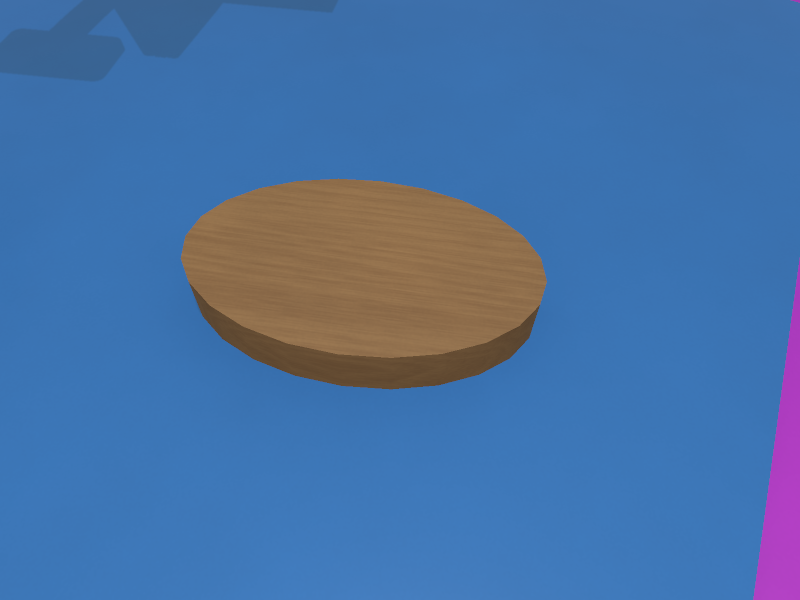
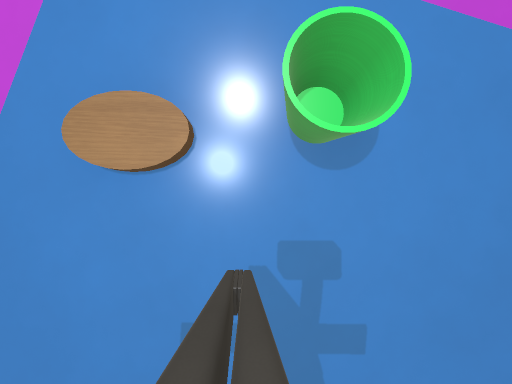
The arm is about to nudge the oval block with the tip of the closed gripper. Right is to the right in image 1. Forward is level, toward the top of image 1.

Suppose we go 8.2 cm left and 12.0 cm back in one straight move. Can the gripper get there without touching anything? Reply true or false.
false
